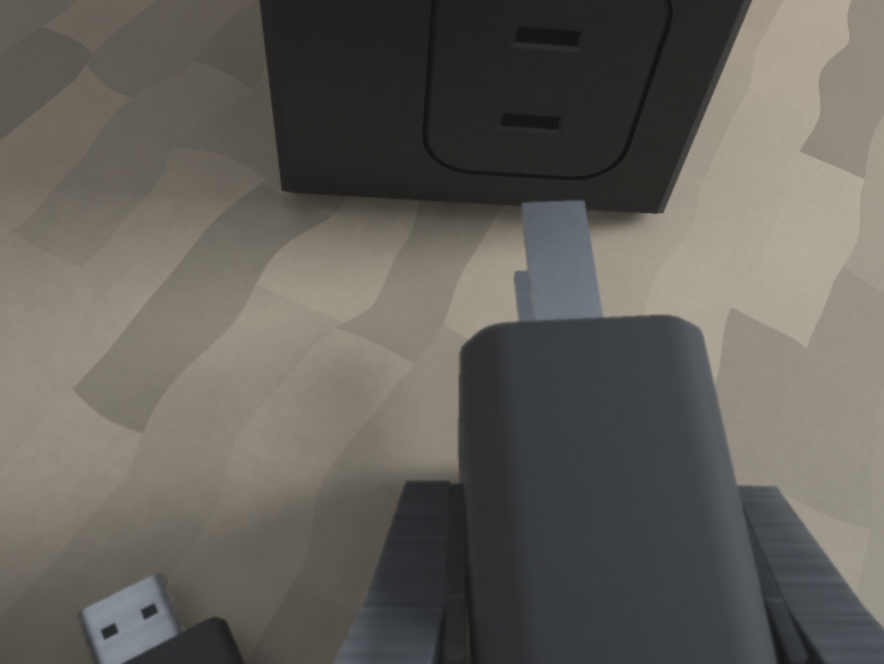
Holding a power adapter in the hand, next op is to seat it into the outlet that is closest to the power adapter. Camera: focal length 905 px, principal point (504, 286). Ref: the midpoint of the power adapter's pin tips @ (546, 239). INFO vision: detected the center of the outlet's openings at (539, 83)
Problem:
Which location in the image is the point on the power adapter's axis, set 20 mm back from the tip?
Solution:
(569, 412)
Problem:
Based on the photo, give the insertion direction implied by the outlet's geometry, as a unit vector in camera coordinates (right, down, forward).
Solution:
[-0.03, -0.82, 0.57]
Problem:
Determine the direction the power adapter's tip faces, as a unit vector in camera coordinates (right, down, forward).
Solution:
[-0.08, -0.85, 0.52]
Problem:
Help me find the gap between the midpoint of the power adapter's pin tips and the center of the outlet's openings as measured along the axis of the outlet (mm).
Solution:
18.0
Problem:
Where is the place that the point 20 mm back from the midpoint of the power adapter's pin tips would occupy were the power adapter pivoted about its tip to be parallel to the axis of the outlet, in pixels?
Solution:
(558, 407)
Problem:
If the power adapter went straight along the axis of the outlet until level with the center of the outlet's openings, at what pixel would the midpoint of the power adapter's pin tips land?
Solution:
(538, 118)
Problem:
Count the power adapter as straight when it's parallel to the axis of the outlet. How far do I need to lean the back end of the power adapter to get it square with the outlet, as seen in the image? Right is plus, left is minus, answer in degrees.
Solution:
-3°
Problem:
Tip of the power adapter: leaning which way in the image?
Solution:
Left
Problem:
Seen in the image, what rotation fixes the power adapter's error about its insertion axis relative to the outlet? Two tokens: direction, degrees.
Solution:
clockwise 4
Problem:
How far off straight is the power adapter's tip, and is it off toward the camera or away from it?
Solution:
4°, toward the camera
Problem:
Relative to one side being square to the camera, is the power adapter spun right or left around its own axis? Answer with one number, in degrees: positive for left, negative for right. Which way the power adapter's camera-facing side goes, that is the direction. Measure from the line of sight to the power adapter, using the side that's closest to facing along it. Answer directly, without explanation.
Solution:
-9
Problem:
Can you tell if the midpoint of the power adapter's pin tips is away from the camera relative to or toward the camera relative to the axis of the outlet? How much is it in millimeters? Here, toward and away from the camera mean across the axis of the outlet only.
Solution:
5.4 mm away
